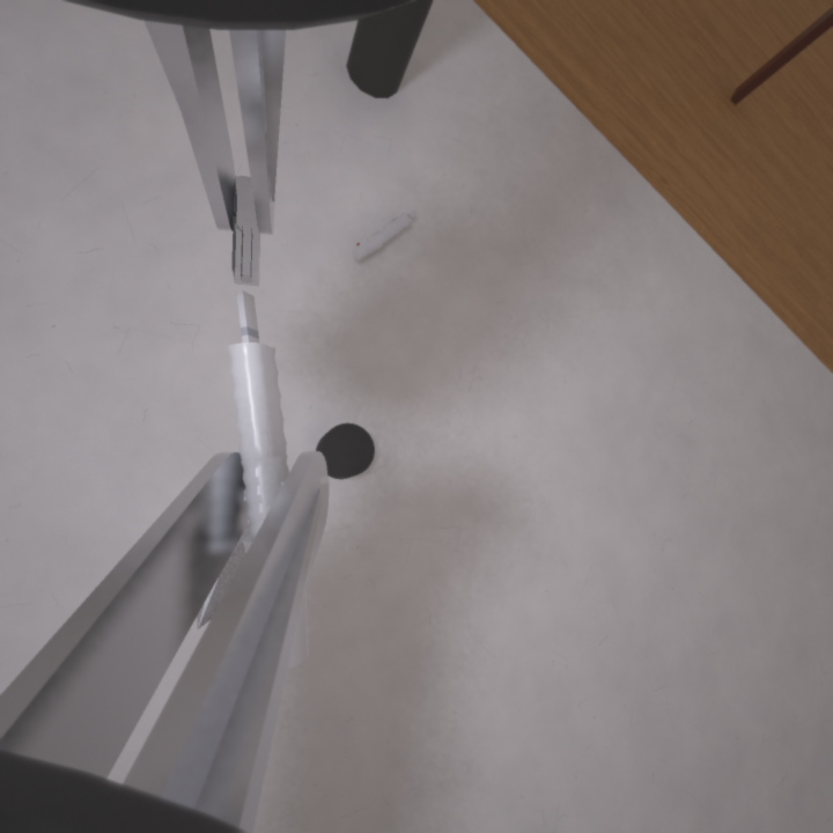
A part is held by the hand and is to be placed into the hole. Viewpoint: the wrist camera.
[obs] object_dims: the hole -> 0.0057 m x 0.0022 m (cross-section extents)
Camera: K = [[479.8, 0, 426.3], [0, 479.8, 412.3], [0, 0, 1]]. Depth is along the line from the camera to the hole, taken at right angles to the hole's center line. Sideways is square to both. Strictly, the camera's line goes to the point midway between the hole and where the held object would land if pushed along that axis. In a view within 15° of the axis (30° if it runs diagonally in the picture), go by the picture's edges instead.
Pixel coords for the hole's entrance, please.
(246, 279)
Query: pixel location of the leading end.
(245, 293)
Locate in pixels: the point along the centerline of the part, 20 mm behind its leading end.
(256, 384)
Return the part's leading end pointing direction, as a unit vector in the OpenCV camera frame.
[-0.14, -0.99, 0.05]
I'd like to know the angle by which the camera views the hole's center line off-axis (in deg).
70
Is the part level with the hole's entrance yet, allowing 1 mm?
No
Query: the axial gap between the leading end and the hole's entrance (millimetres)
7.3
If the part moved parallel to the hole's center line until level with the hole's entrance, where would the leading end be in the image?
(246, 261)
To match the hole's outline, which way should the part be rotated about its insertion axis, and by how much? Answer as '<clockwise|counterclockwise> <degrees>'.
clockwise 27
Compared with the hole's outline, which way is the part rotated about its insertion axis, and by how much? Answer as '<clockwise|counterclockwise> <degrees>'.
counterclockwise 27
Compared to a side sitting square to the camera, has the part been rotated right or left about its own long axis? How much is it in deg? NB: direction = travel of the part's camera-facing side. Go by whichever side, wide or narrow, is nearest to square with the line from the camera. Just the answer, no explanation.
28° left
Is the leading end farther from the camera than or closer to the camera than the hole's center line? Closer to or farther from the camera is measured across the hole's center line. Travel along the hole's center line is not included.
Closer
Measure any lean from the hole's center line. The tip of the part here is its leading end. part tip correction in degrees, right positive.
8
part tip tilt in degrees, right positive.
-8
